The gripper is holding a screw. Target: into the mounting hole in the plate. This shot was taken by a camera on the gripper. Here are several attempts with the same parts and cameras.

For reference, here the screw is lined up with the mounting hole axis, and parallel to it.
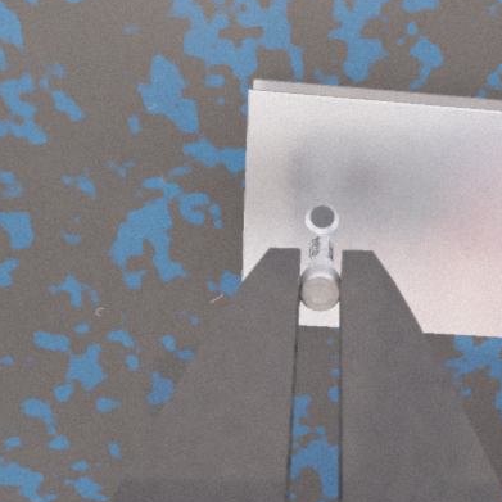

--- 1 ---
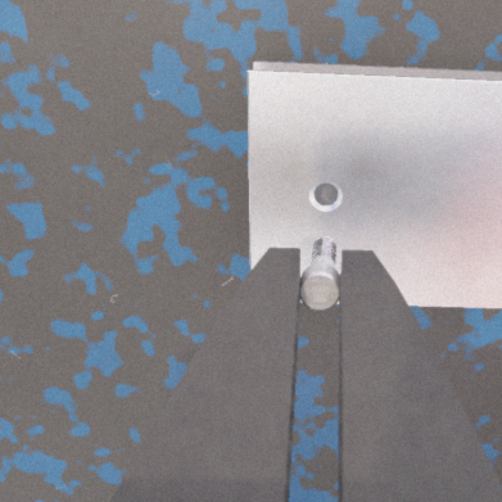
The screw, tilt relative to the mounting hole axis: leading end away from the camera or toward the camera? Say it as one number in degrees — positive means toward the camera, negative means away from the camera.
-1
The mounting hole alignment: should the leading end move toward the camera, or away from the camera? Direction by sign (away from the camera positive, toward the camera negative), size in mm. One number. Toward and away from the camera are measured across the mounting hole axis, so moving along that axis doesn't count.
-5

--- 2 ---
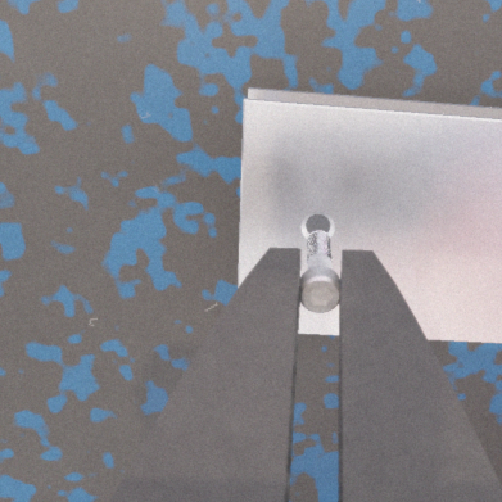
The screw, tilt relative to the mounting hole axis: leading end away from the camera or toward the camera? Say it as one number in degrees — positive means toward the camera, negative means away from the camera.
+4
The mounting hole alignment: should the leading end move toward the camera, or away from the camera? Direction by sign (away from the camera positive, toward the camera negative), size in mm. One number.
+3

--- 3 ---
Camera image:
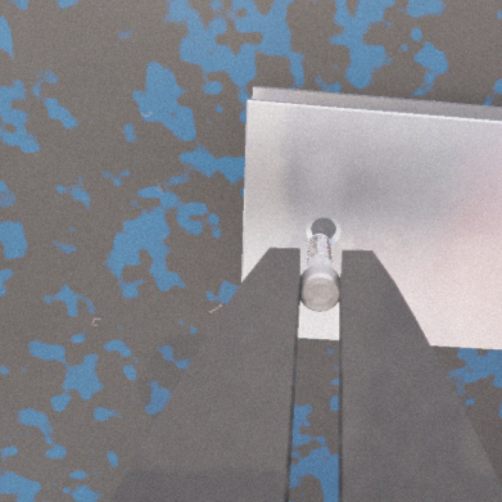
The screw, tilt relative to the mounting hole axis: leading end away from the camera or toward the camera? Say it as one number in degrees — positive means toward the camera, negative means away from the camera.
-1
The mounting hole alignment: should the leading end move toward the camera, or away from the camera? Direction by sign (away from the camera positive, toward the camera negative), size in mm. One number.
+1

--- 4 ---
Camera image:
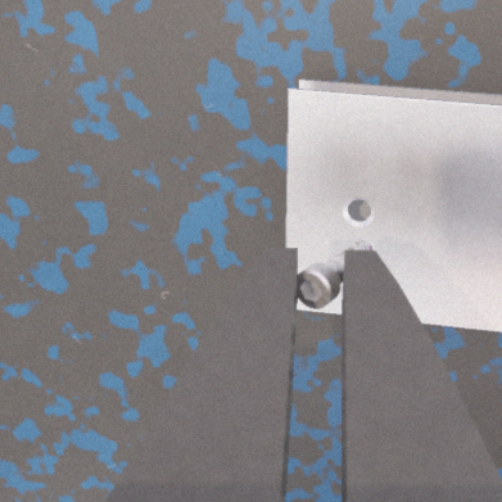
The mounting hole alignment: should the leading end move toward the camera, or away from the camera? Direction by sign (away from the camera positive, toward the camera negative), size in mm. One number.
+2

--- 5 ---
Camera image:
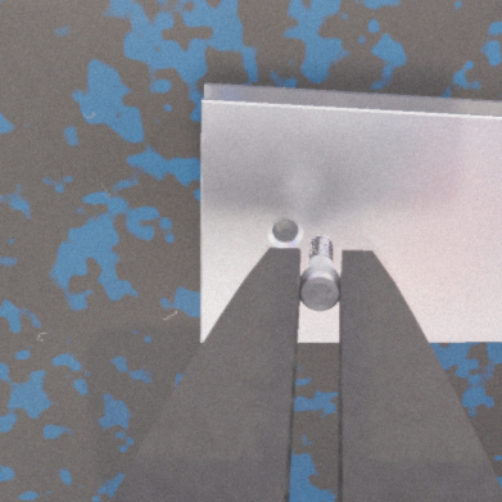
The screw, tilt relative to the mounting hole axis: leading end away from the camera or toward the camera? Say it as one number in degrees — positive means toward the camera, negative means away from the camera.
-4
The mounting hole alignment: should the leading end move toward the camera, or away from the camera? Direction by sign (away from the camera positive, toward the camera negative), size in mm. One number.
-1

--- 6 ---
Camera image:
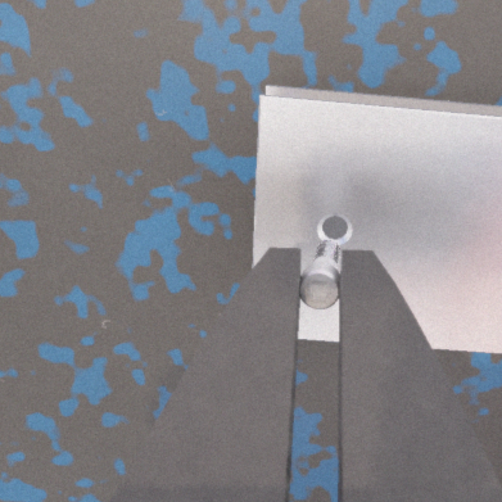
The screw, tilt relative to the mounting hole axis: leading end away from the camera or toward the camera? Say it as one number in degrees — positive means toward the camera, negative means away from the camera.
-2
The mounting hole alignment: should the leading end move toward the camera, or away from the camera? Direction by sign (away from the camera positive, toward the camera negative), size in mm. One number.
-1

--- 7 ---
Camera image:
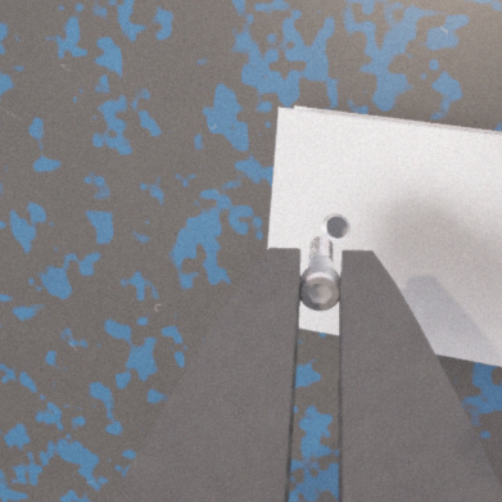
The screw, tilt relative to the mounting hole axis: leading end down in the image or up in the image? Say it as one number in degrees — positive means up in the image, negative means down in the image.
+10
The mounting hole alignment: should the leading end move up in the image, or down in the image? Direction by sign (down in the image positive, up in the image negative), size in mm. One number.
+2
